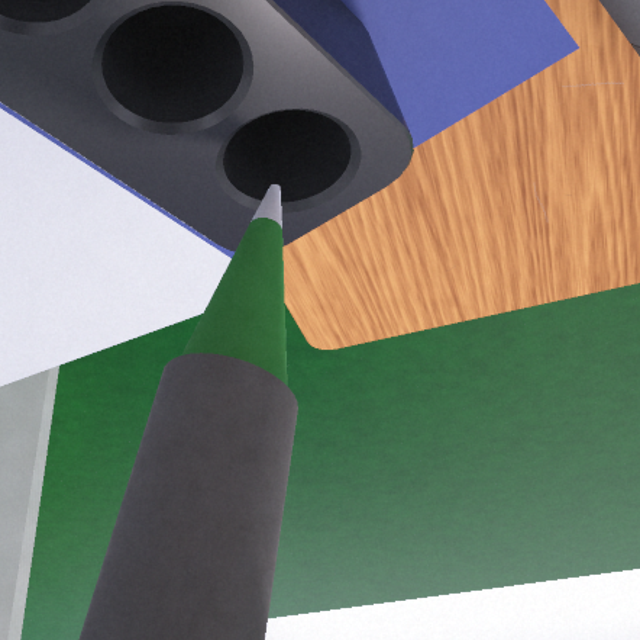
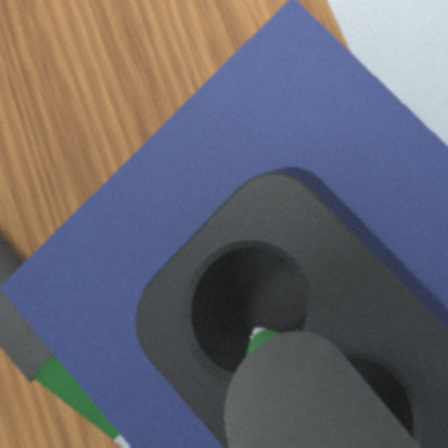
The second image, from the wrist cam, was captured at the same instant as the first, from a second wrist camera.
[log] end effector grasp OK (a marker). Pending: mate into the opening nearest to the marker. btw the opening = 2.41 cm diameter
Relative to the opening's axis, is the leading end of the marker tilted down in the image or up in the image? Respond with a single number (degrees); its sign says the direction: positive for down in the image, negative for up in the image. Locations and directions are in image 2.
0
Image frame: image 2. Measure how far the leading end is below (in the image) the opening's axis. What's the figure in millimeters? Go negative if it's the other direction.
+2
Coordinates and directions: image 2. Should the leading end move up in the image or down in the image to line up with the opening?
Up
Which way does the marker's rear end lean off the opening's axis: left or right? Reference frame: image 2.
Right
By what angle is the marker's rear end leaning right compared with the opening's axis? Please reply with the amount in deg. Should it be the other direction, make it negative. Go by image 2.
+16
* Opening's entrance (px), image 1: (287, 164)
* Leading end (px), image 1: (275, 187)
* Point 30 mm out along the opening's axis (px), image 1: (312, 298)
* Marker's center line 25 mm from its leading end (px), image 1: (249, 302)
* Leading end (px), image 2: (257, 332)
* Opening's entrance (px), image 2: (247, 310)
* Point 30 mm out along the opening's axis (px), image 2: (216, 354)
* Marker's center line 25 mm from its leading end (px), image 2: (276, 372)
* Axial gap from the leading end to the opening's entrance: 8 mm
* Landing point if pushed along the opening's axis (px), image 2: (264, 322)
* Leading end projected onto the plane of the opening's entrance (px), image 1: (270, 156)
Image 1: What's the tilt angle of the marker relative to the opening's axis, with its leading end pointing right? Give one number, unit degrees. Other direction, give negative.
+15
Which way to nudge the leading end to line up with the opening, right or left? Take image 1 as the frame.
Right
